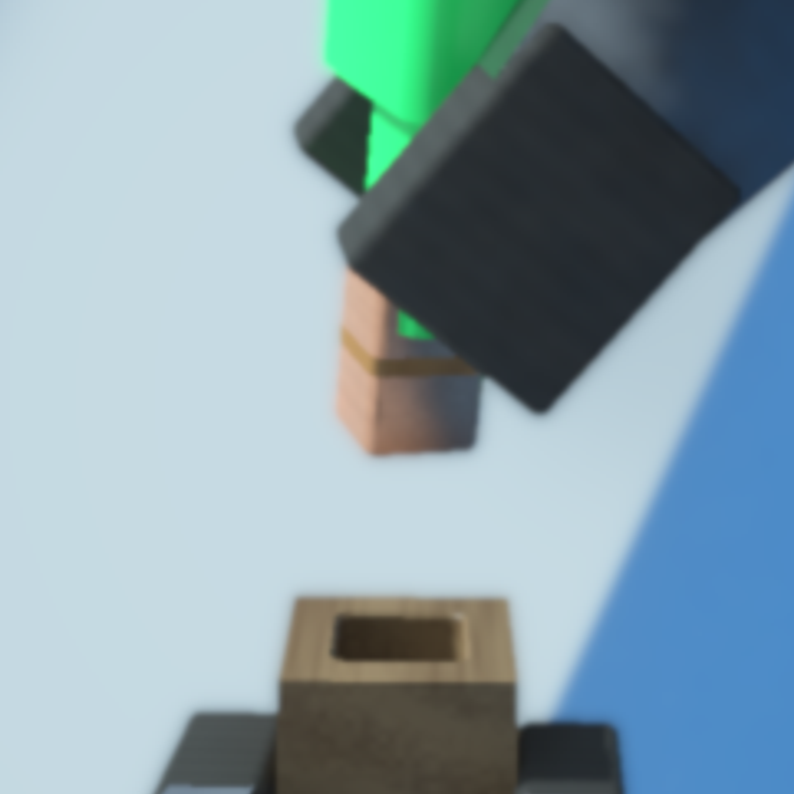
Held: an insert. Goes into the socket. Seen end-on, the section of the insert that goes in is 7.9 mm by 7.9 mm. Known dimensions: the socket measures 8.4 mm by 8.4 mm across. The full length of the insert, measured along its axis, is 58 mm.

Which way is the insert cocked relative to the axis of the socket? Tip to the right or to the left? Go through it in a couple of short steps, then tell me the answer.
Tip at [404, 433]
20 mm back along its center line: [431, 137]
If it were straight, that would be at [408, 130]
The difference has a component of 22.5 px to the right
At about 15.86 px/mm, that's 22.5 / 15.86 = 1.4 mm
Its back end leans asin(1.4 / 20) = 4° that way, so its tip points to the left
Answer: Left

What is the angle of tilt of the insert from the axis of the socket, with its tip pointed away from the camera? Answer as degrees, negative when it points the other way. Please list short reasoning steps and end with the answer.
If it were straight, the insert would be seen about 74° from end-on
It's seen about 68° from end-on
Its back end leans 74 - 68 = 6° nearer to the camera, so its tip points further from the camera
Answer: 6

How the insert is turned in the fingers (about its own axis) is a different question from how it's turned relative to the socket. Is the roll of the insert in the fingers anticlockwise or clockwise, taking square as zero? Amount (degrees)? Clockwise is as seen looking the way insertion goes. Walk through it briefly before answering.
Across its tip, its midline runs from [347, 436] to [460, 430]
Square in the fingers, that would run from [345, 432] to [463, 434]
So it's rolled about 10° anticlockwise
Answer: Anticlockwise, 10°

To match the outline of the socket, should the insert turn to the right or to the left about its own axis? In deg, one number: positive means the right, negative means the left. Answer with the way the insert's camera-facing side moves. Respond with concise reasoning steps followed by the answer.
Across its tip, its midline runs from [347, 436] to [460, 430]
Matched to the socket, that would run from [344, 428] to [464, 438]
So it's rolled about 20° to the right
Answer: -20

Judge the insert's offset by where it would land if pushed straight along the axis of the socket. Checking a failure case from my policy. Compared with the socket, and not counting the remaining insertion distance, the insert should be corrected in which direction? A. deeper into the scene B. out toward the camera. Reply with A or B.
B

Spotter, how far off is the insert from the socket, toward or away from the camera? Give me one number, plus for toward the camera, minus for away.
-3.9 mm

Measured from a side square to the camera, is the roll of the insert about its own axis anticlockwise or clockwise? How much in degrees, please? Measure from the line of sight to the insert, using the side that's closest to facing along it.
Anticlockwise, 21°
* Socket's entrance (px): [400, 635]
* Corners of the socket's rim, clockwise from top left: [339, 612], [462, 613], [465, 661], [333, 660]
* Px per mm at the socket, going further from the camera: 5.7
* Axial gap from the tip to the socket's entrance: 12.8 mm
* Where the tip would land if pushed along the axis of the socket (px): [402, 614]
